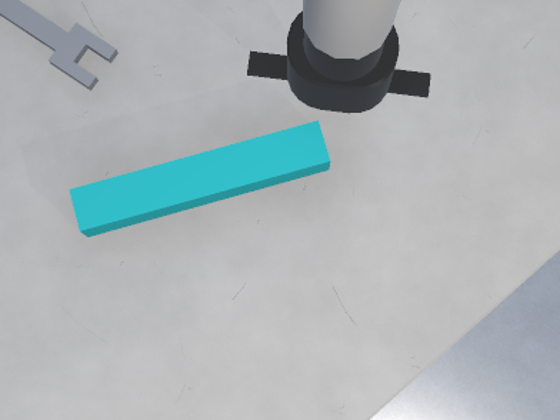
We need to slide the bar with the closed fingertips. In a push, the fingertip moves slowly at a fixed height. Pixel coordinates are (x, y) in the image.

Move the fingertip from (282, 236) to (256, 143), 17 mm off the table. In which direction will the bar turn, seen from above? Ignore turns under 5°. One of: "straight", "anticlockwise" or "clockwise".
anticlockwise
